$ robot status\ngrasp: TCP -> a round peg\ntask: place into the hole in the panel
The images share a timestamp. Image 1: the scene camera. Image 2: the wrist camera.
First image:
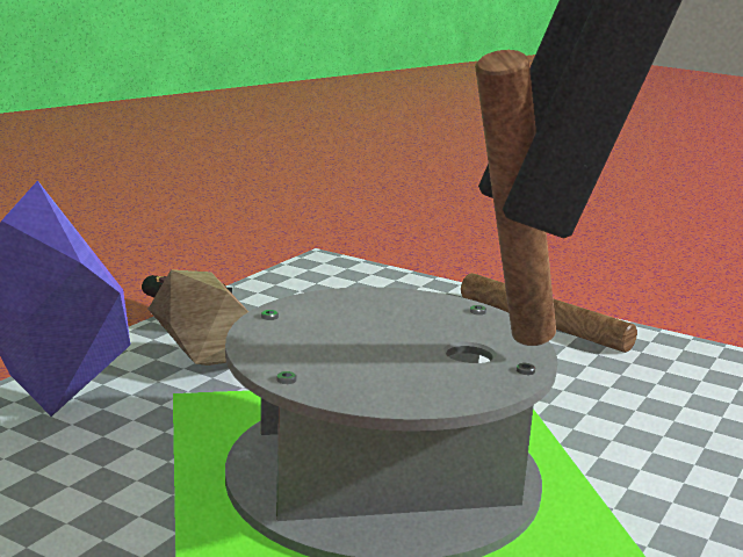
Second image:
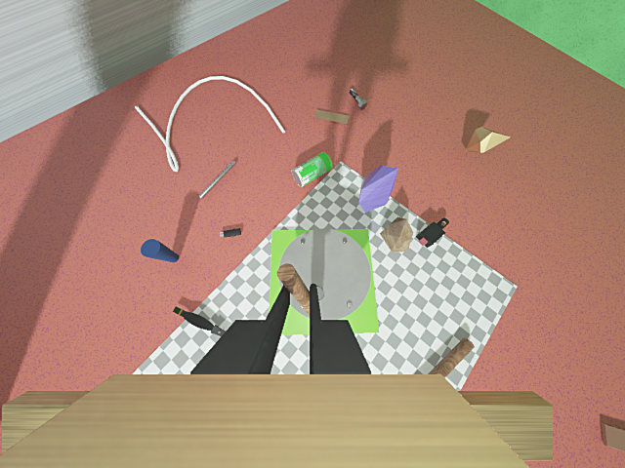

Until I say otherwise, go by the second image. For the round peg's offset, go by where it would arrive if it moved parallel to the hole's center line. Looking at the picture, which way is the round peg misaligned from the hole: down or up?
Down

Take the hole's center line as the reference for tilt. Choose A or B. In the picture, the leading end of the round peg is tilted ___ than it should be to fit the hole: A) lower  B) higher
A

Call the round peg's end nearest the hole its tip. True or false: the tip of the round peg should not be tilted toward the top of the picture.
False

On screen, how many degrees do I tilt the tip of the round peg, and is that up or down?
16°, up

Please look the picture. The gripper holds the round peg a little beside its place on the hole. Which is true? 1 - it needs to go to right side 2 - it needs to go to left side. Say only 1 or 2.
1

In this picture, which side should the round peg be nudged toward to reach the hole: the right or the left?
It should be nudged toward the right.

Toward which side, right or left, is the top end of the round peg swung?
left

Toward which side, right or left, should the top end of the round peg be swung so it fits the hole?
right
